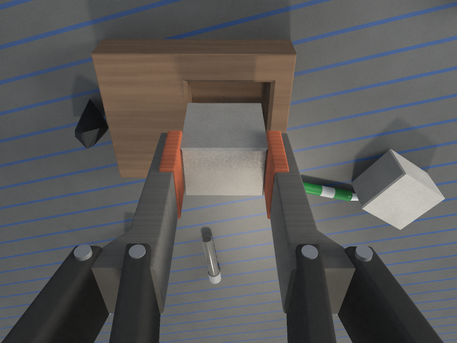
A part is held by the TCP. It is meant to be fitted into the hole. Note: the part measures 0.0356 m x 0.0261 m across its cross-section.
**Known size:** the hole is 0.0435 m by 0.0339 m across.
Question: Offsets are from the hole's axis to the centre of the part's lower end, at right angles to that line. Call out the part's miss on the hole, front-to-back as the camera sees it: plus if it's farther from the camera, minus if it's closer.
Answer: -1 mm

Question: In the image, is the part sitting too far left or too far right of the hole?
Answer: Left
